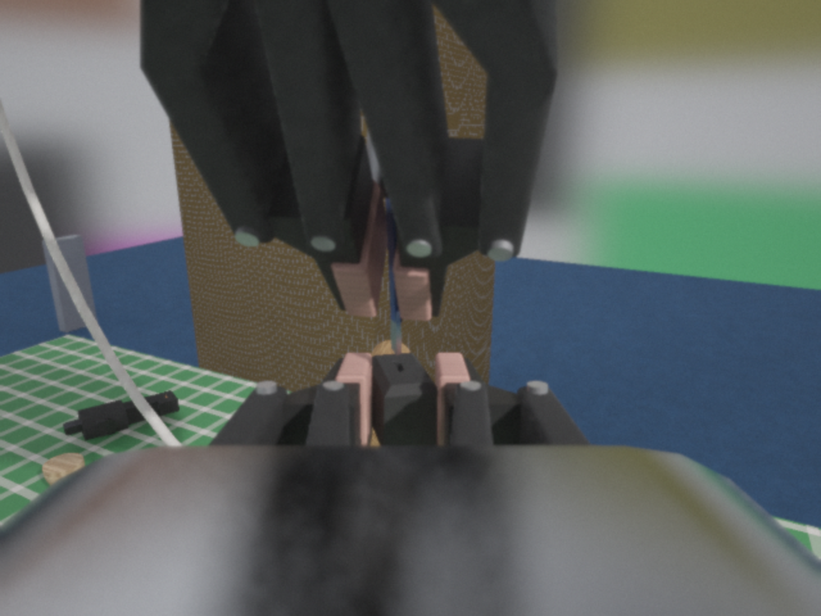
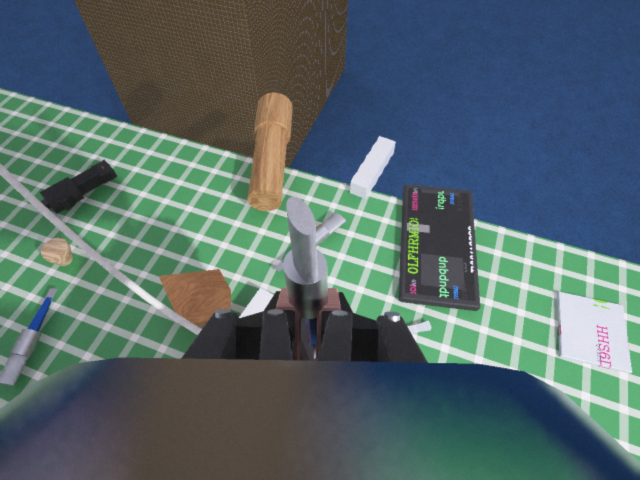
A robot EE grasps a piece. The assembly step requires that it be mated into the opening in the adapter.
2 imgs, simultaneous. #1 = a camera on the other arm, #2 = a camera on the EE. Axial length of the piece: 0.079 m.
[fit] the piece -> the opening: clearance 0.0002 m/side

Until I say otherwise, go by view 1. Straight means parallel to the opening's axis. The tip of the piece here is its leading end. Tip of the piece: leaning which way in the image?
Right

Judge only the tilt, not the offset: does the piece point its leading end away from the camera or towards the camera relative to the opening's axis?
towards

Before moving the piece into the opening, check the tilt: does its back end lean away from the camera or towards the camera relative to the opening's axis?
away

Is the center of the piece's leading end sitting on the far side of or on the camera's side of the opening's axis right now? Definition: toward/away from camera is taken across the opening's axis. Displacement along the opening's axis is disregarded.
camera's side

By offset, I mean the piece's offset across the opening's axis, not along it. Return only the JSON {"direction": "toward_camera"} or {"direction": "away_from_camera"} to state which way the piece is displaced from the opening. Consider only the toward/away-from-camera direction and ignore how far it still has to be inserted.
{"direction": "toward_camera"}

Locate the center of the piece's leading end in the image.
(396, 351)

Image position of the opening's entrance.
(399, 366)

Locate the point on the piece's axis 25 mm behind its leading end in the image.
(395, 253)

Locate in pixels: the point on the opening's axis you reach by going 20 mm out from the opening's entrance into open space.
(401, 297)

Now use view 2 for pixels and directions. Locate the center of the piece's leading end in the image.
(313, 351)

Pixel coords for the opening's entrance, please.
(312, 333)

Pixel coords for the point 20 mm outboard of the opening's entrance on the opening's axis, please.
(312, 313)

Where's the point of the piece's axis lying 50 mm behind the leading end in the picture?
(306, 279)

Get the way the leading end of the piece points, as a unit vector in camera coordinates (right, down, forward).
[0.03, 0.64, 0.77]

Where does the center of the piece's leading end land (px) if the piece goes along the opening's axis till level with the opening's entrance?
(312, 359)

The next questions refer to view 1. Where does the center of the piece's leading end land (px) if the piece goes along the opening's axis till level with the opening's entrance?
(395, 383)

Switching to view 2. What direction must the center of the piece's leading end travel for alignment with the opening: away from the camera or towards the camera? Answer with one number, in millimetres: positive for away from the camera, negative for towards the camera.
11

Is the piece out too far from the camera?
No
